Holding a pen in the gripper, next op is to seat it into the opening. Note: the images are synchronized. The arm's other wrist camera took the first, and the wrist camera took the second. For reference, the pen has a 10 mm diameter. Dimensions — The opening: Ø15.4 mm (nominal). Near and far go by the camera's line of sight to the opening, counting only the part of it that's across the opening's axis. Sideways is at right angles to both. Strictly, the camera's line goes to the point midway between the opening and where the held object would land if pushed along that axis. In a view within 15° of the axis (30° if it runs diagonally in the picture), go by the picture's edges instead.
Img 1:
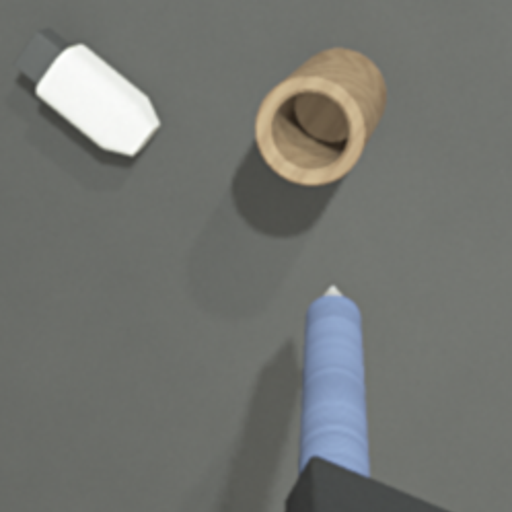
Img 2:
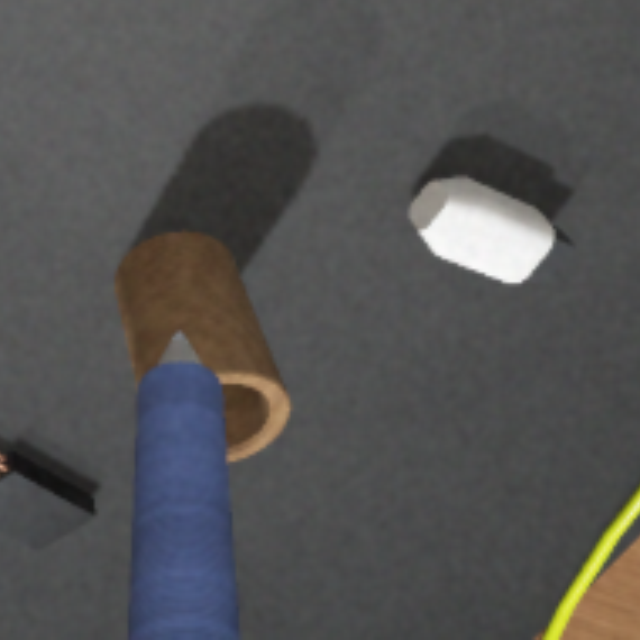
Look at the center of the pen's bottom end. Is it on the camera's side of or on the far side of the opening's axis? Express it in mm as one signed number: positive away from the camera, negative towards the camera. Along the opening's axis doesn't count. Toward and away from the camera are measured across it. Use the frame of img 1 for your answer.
21.7

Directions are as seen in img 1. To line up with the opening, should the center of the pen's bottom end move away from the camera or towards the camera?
towards

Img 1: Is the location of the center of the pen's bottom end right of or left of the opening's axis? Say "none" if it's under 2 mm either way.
right

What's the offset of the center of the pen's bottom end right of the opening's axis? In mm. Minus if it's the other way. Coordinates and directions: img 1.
19.3

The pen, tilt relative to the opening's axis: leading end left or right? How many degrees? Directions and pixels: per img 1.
11 degrees left

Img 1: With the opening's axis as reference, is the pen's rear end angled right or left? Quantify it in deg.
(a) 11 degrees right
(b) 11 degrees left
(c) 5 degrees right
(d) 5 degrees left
a
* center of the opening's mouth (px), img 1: (309, 131)
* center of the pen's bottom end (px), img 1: (332, 289)
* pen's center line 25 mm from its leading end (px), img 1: (333, 357)
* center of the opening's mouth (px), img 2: (220, 421)
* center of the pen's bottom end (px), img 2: (179, 334)
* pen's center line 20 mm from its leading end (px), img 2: (180, 434)
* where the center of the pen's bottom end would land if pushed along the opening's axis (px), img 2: (167, 293)
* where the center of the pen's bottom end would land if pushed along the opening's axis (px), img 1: (340, 272)

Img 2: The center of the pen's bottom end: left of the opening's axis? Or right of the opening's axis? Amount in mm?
1.8 mm left

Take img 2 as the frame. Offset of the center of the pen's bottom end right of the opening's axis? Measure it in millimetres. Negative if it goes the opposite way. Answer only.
-1.8
